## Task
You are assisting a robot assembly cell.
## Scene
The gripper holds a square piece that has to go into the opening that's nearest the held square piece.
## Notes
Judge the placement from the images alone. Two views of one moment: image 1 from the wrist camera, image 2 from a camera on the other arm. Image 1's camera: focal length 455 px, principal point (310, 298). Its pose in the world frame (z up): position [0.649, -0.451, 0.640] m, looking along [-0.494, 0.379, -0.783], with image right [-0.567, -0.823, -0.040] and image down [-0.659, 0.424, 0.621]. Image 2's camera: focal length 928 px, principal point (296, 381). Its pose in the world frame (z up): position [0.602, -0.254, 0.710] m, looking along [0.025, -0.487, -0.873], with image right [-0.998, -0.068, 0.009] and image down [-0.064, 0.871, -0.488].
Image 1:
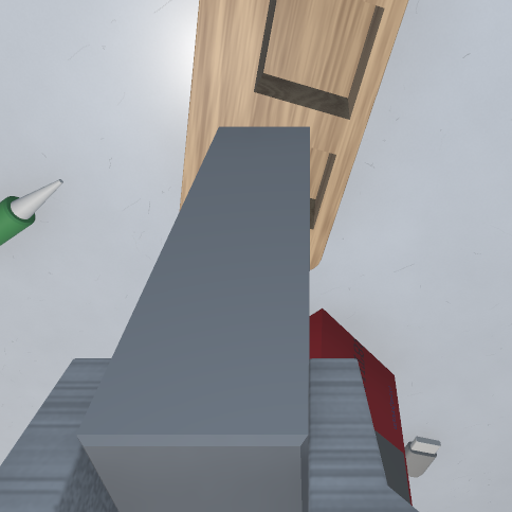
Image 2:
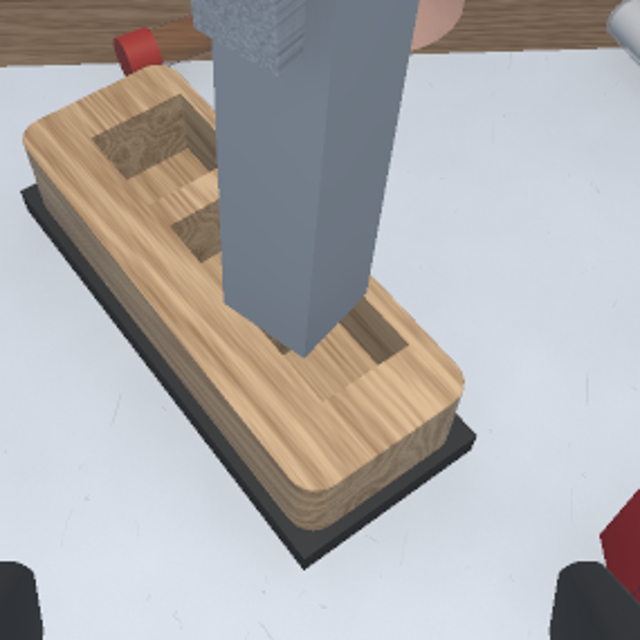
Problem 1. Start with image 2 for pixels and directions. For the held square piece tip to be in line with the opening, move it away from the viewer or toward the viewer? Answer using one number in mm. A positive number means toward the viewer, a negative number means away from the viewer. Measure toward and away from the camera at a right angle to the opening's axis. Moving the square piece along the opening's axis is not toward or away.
3
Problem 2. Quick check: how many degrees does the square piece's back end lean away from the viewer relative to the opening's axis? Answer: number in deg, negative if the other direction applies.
2
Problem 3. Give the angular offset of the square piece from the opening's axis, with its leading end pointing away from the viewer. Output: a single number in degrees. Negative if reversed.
-2
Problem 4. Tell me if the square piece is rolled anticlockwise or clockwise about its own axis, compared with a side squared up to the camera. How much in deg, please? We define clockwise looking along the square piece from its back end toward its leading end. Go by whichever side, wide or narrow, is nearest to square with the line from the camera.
35 degrees clockwise
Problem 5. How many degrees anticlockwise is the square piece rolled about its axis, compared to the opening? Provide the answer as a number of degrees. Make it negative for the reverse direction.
15
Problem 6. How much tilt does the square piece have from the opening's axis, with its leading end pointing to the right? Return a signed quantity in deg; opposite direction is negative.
-2
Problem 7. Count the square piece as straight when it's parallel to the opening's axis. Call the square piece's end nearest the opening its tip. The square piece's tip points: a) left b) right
a
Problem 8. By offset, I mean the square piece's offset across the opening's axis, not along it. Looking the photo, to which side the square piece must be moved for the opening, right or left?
Right
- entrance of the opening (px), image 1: (283, 183)
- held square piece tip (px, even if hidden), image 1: (267, 168)
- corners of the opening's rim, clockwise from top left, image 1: (249, 130), (336, 154), (313, 229), (235, 209)
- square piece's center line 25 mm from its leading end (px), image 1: (260, 204)
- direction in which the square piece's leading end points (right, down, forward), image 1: [0.00, -0.63, 0.78]
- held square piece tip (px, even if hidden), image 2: (295, 299)
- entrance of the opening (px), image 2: (332, 335)
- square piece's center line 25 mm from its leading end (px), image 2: (299, 242)
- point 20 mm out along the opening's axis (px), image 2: (335, 295)
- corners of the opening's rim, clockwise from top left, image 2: (256, 325), (342, 273), (409, 345), (322, 402)
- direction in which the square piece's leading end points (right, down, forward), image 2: [-0.04, 0.51, 0.86]
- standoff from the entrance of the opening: 13 mm
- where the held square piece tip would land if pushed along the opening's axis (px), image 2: (295, 324)
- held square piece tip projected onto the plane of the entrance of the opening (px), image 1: (271, 154)
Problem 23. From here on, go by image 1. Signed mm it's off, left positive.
7 mm
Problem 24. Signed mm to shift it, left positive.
-7 mm
